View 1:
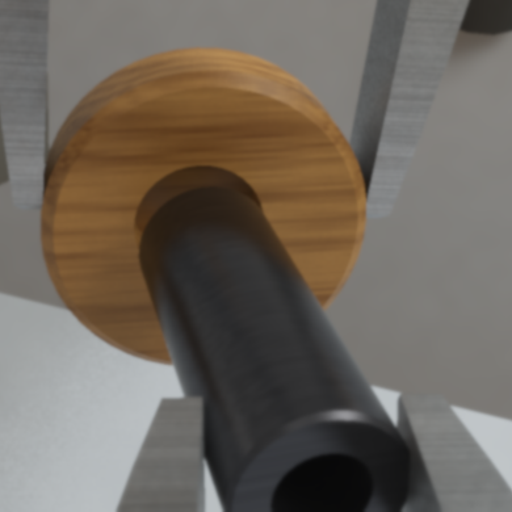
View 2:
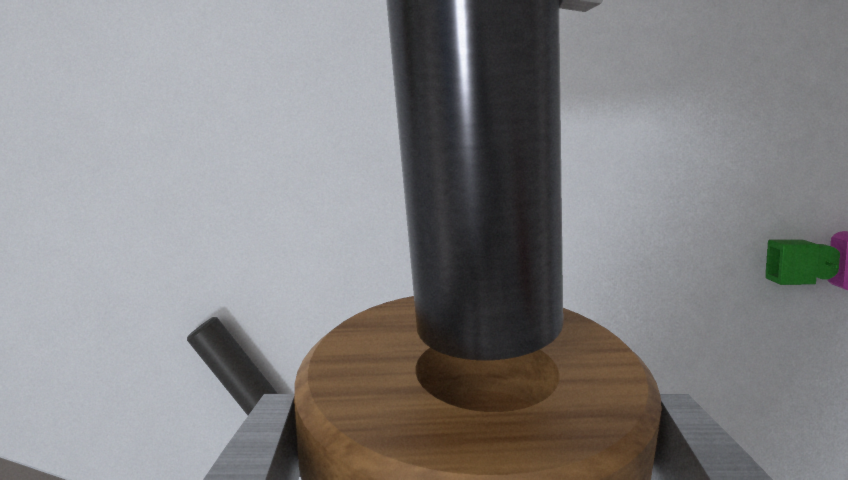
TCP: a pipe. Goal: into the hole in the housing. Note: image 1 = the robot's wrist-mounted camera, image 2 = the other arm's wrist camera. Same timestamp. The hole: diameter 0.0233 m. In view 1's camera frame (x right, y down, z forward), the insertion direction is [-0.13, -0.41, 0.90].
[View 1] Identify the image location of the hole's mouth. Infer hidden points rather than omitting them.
[199, 225]

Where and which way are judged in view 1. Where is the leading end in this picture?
[205, 248]

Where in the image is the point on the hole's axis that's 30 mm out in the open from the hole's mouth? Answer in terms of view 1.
[223, 311]

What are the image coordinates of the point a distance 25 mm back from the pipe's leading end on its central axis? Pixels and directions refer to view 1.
[241, 325]

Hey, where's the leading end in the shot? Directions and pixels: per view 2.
[489, 322]

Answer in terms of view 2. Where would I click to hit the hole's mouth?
[487, 370]

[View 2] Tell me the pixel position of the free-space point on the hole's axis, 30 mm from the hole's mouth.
[495, 195]

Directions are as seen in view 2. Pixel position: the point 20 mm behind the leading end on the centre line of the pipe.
[482, 203]

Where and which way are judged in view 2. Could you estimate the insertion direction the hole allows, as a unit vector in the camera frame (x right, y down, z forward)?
[-0.01, 0.92, 0.38]

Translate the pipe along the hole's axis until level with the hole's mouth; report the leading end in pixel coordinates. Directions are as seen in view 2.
[487, 370]

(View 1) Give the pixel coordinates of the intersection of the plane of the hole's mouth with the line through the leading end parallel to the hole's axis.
[199, 226]

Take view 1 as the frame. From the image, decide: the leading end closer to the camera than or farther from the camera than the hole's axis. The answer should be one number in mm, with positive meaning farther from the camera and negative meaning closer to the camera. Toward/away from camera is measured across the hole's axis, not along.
0

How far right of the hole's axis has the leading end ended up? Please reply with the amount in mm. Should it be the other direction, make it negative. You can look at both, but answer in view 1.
0

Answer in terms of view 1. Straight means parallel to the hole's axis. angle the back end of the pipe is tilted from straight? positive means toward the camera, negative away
-1.9°

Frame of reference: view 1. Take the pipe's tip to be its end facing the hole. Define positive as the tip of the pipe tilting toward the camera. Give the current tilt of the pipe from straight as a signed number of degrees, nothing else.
1.9

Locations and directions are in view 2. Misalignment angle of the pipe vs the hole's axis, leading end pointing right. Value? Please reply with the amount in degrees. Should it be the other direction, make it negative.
5.1

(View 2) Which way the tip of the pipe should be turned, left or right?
It should be turned to the left.
